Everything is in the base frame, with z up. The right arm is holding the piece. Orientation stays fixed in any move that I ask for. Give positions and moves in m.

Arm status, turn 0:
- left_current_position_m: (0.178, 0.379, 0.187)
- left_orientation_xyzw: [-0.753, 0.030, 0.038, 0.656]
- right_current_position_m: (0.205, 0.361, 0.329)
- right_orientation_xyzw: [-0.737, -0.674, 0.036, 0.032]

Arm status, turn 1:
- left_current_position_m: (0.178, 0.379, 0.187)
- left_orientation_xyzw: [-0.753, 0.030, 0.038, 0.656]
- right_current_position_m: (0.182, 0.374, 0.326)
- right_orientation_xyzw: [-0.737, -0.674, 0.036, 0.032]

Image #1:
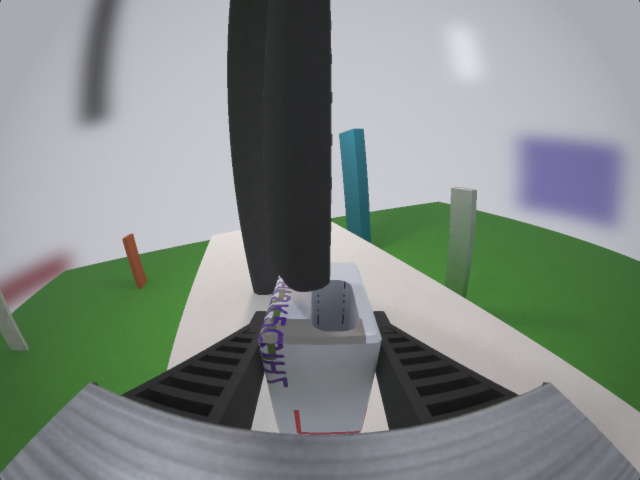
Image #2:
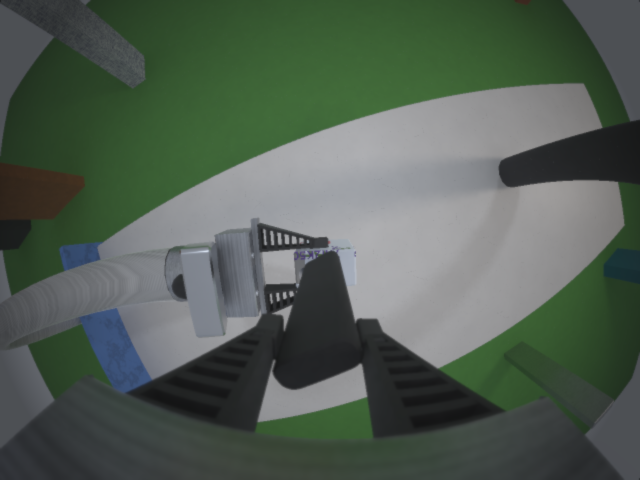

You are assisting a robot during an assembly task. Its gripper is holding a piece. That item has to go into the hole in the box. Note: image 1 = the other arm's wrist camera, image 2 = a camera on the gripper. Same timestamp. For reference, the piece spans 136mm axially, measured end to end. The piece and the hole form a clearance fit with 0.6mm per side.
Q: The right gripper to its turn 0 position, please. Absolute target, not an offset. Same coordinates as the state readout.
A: (0.205, 0.361, 0.329)
